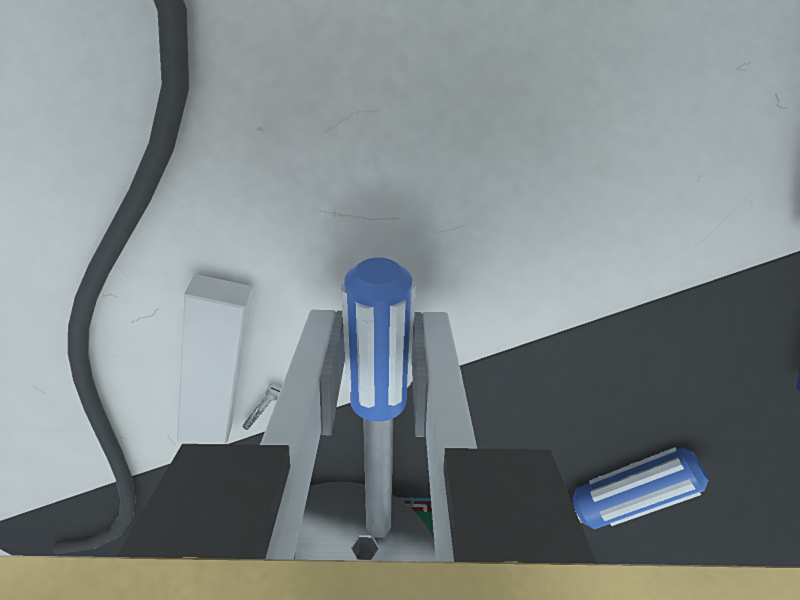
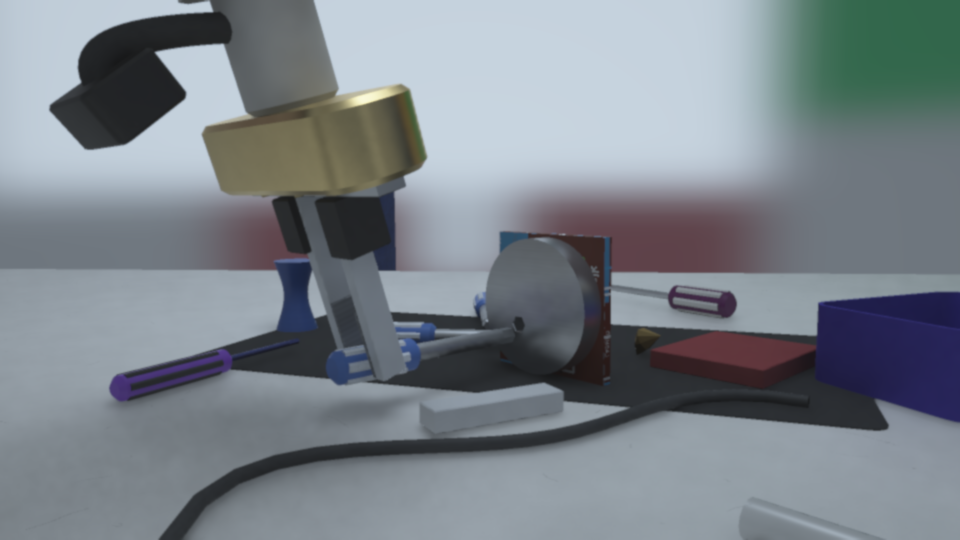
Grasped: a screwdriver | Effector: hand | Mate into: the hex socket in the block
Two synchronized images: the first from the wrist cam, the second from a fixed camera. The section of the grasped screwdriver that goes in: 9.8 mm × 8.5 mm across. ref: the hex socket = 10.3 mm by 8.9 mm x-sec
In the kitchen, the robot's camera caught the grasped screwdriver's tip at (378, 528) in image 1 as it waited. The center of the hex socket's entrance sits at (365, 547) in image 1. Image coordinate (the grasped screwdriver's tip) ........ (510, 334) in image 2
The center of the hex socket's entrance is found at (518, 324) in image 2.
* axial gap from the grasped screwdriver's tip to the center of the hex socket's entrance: 2 mm
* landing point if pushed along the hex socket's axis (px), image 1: (378, 531)
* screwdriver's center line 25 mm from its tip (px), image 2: (480, 340)
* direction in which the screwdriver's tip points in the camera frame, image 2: [0.75, -0.08, 0.66]

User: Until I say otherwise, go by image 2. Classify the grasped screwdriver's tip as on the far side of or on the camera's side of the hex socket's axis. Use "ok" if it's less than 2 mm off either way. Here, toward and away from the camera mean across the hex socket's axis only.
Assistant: far side

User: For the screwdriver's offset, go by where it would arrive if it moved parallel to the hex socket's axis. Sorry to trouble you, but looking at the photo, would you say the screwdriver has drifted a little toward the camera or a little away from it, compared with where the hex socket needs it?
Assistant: away

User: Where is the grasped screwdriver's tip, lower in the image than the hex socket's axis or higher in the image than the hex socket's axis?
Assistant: lower

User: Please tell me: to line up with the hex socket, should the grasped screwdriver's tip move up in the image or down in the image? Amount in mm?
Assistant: up, 5 mm
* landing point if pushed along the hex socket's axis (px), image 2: (512, 334)
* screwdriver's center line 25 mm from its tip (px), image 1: (378, 493)

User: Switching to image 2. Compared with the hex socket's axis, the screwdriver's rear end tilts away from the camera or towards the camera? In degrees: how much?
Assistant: 0 deg
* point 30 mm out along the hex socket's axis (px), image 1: (363, 505)

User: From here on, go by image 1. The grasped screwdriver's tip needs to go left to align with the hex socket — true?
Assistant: yes
